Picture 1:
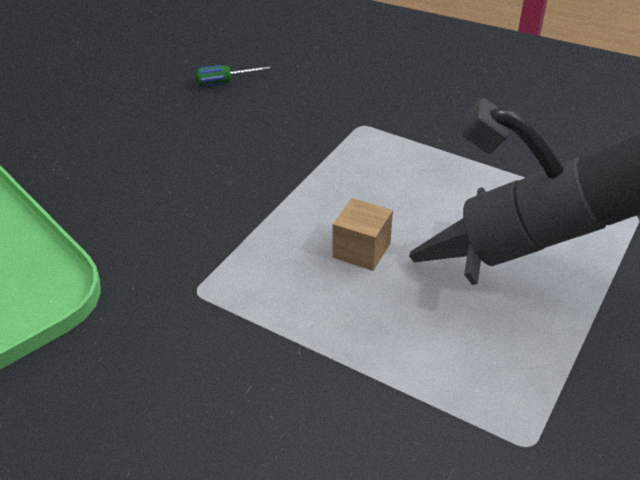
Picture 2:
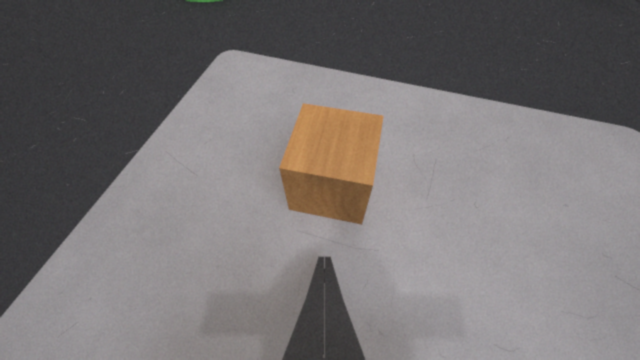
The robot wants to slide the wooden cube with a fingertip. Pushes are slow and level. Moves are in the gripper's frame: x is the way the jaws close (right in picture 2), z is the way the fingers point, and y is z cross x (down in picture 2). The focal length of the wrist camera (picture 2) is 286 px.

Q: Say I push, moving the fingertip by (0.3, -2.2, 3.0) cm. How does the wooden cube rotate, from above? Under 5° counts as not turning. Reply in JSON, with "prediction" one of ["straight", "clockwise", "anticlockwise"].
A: {"prediction": "straight"}
